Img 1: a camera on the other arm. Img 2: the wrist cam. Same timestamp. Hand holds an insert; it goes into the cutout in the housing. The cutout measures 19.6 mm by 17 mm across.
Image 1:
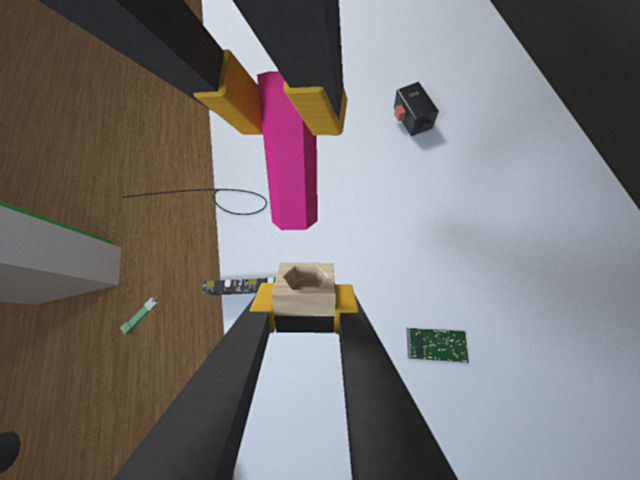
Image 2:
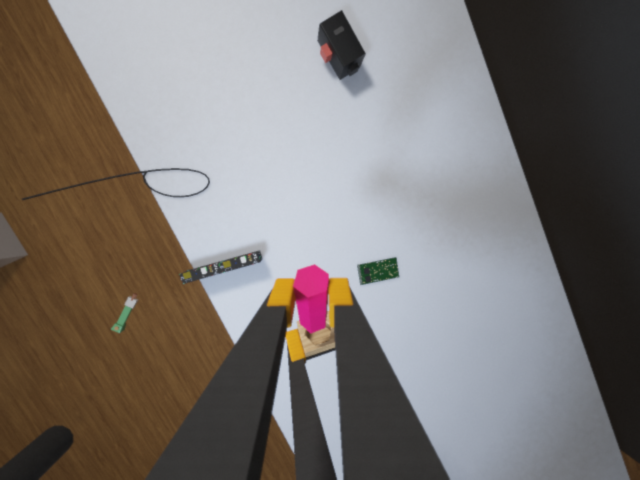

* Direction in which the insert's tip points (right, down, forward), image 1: [0.01, 0.89, 0.46]
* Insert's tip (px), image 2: (313, 319)
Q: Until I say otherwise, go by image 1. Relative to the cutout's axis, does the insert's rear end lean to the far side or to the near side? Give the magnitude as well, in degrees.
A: 1° to the far side
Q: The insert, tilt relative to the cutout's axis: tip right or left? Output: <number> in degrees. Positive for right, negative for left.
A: 1
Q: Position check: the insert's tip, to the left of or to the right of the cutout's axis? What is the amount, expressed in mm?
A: 4 mm left
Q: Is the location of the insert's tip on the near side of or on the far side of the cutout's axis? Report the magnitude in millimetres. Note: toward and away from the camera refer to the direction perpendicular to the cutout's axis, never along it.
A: 0 mm
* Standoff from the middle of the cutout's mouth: 27 mm
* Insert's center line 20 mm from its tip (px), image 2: (312, 305)
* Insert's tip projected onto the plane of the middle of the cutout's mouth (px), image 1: (297, 277)
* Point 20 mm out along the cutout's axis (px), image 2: (318, 320)
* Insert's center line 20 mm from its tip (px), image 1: (291, 169)
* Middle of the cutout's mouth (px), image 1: (305, 276)
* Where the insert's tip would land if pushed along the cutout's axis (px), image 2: (313, 332)
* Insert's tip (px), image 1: (294, 221)
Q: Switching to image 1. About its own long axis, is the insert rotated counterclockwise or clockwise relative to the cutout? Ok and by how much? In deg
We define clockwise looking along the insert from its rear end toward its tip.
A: 3° counterclockwise
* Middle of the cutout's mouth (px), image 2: (318, 330)
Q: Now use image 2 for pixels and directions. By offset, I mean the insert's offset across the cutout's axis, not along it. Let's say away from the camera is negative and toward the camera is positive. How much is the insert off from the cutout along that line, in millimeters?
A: +2 mm
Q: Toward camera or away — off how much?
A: 2 mm toward the camera.
